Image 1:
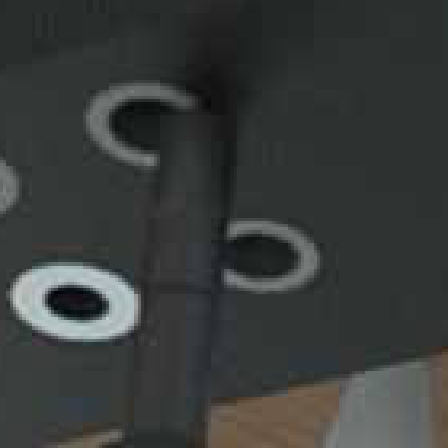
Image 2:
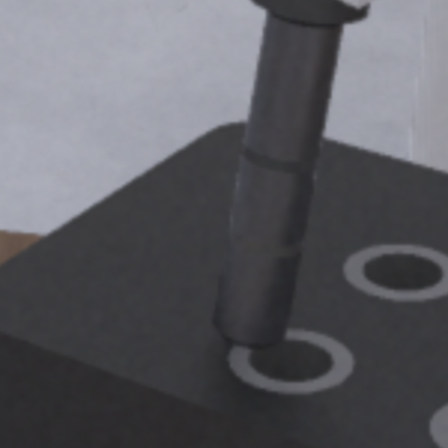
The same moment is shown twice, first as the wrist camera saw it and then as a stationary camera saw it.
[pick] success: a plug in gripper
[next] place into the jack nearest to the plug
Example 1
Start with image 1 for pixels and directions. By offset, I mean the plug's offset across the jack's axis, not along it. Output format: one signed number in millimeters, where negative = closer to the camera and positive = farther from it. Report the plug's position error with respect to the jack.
-2

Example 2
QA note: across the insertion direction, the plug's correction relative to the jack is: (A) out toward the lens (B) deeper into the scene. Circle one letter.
B

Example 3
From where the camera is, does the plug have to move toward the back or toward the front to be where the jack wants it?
back

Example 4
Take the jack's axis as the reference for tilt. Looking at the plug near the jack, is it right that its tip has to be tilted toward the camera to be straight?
No

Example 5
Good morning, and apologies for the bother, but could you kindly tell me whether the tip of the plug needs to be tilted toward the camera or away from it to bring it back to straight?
Away

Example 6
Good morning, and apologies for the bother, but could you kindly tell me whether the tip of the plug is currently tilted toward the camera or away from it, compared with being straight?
Toward

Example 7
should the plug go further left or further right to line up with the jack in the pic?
further left

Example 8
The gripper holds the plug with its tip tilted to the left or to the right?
The tip is tilted to the left.
